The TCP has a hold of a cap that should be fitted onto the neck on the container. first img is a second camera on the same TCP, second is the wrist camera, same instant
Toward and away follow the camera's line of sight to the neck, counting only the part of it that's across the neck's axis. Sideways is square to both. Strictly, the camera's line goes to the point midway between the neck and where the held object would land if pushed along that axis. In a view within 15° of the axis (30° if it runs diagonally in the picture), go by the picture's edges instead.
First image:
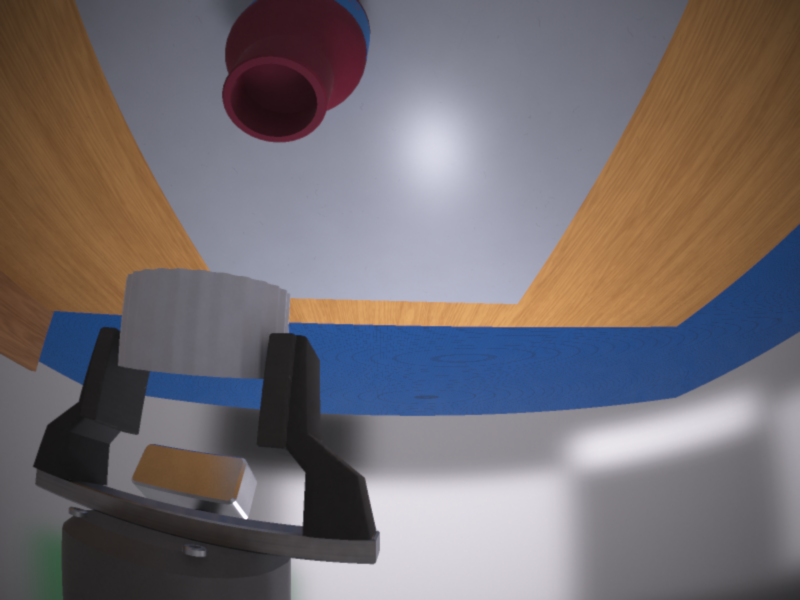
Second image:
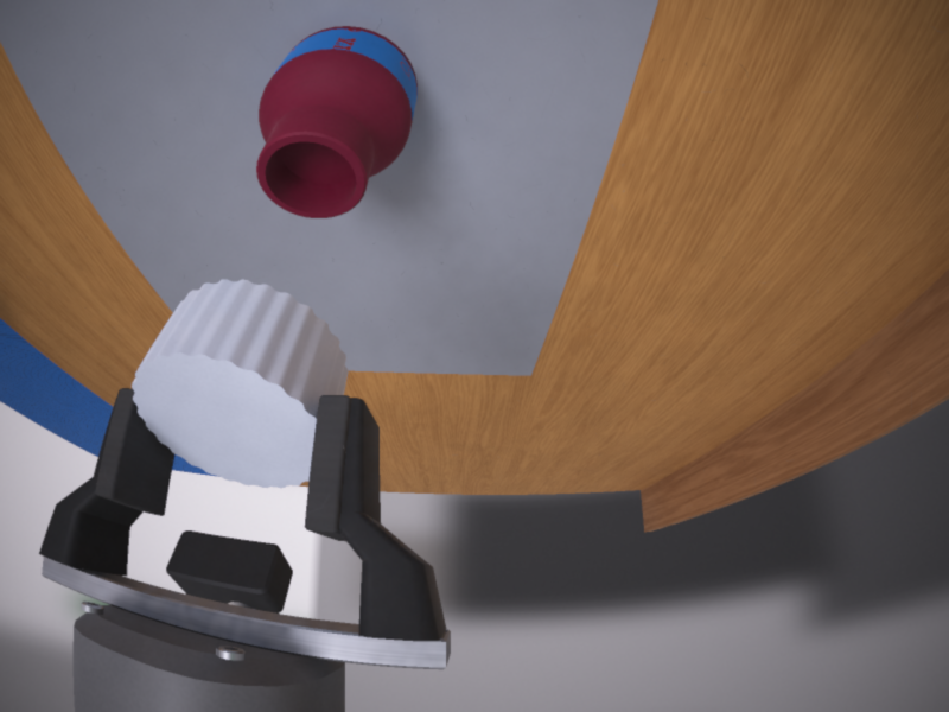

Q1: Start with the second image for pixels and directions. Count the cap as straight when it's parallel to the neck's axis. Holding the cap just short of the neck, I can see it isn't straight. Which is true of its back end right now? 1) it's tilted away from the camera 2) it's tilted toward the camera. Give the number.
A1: 2
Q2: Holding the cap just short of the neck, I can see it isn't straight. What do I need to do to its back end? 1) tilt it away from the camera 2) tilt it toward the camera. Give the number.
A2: 1
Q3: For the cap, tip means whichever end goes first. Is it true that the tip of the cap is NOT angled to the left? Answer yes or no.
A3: yes
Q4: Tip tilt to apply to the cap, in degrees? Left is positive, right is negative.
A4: +8°
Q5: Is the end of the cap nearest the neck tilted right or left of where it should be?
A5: right
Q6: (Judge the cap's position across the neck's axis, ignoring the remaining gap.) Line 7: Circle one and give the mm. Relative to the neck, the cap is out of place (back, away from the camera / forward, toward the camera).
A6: Forward, toward the camera, 10.7 mm
